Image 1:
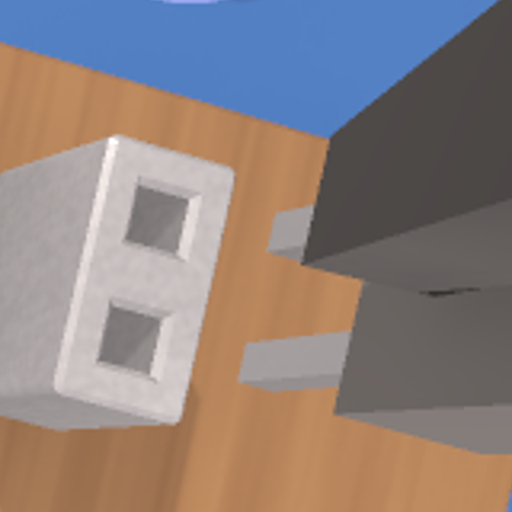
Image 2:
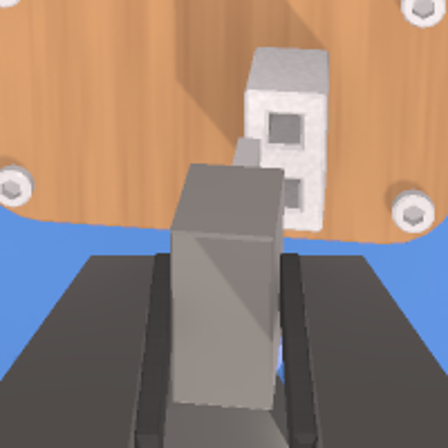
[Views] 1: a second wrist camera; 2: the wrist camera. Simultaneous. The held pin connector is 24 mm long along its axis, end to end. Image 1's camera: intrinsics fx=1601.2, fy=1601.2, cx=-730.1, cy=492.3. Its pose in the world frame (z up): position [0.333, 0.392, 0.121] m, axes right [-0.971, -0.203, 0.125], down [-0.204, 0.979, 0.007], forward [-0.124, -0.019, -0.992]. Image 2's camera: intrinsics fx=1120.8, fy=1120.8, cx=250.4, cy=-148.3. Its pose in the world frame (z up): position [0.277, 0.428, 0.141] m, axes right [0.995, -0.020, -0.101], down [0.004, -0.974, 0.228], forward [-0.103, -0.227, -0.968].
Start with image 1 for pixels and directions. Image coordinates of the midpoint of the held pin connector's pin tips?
(274, 302)
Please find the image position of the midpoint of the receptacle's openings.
(149, 279)
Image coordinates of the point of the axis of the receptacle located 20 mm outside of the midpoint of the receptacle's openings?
(407, 230)
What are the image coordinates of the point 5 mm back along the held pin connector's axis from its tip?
(340, 292)
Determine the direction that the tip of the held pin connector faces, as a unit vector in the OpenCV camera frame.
[-0.13, -0.01, 0.99]
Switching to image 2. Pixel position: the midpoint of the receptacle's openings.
(283, 163)
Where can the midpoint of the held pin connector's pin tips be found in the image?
(249, 182)
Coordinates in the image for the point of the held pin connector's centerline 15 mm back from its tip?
(233, 264)
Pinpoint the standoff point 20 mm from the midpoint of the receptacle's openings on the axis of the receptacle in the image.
(268, 266)
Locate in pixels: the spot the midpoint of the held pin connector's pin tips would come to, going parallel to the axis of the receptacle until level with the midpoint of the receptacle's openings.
(256, 148)
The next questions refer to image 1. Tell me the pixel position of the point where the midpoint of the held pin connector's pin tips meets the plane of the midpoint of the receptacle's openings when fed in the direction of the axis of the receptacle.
(187, 315)
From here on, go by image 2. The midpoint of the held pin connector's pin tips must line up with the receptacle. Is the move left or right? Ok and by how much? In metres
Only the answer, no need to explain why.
0.0033 m right
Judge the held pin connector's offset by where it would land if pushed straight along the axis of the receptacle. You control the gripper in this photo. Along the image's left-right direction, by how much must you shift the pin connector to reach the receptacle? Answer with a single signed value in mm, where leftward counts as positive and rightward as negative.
-3.3 mm
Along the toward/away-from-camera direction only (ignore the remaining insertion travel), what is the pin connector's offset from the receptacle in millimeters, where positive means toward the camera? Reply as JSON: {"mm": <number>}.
{"mm": 1.2}
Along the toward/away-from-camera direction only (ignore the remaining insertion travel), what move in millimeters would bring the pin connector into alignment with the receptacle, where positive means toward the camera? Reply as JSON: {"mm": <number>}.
{"mm": -1.2}
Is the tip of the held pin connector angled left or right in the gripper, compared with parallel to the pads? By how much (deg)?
7° right
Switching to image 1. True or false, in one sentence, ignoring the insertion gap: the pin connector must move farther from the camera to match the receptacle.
False, it must not move farther from the camera.
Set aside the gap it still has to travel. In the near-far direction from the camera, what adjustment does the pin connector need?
Move it nearer the camera.
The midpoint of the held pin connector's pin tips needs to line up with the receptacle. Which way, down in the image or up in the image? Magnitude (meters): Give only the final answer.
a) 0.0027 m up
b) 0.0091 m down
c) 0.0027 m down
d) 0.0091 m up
a
